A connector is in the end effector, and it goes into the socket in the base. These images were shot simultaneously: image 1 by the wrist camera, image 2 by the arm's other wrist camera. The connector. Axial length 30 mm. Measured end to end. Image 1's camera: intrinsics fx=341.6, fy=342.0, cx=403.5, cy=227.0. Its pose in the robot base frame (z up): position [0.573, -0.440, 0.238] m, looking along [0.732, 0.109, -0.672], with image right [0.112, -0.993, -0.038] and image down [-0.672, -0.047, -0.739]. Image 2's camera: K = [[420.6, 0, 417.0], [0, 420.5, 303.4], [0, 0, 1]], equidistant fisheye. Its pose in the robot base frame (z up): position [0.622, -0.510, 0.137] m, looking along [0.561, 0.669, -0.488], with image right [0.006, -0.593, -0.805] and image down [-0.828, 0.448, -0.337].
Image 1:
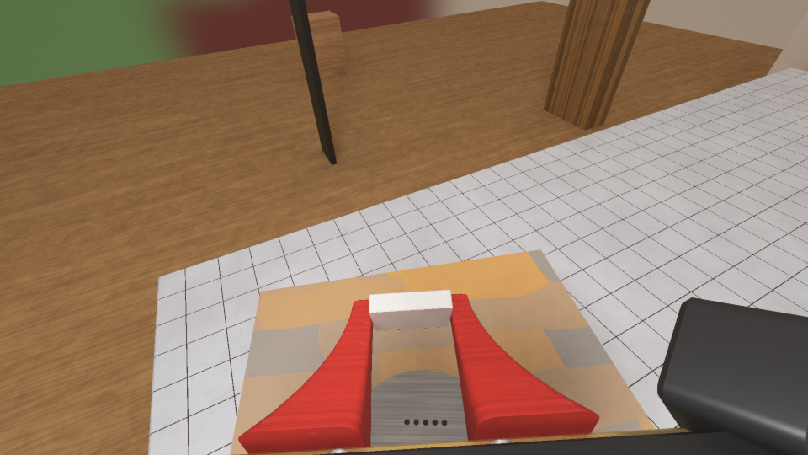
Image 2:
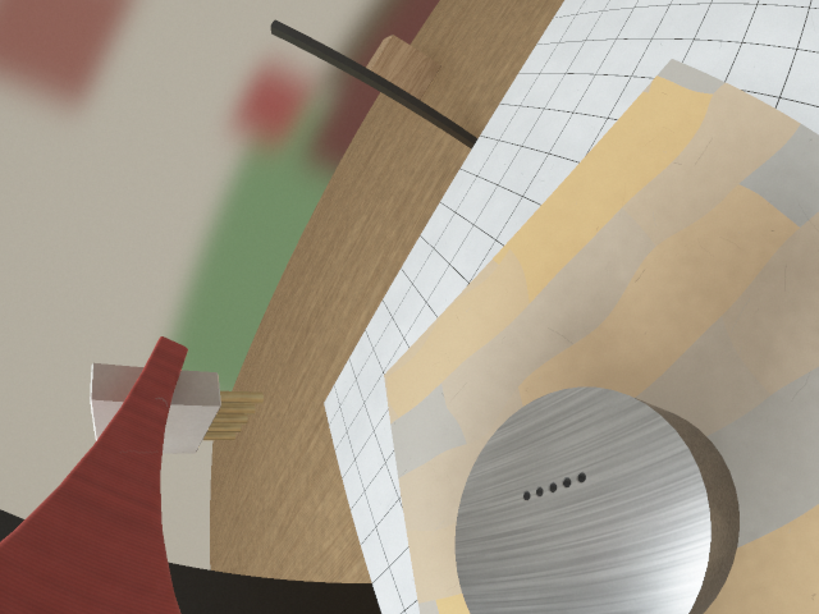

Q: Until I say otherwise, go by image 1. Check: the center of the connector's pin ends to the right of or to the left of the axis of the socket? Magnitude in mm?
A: 5.6 mm left

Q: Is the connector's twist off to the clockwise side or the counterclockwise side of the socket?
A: counterclockwise

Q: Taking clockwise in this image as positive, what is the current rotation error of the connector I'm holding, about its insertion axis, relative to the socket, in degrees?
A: -4°

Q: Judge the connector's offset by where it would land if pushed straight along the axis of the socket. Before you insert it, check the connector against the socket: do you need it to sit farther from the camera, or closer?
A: Closer

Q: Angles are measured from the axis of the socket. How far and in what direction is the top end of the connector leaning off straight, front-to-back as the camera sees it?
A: 16° toward the camera

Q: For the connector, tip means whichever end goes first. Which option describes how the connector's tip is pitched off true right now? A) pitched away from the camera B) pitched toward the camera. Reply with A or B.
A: A
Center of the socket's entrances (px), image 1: [425, 422]
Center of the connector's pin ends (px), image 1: [411, 327]
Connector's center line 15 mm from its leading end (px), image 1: [411, 315]
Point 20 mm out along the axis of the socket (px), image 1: [425, 408]
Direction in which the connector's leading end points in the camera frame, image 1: [0.04, 0.53, 0.85]
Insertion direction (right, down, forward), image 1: [0.04, 0.74, 0.67]
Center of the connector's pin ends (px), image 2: [246, 418]
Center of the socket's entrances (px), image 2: [552, 487]
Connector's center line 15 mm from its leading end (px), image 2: [171, 417]
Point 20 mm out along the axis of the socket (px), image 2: [506, 484]
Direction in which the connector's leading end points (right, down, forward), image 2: [0.76, 0.11, 0.64]
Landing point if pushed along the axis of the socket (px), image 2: [534, 472]
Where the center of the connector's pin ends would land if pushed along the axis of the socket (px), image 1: [415, 409]

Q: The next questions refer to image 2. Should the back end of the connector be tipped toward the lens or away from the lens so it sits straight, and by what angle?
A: Away from the lens, 6°
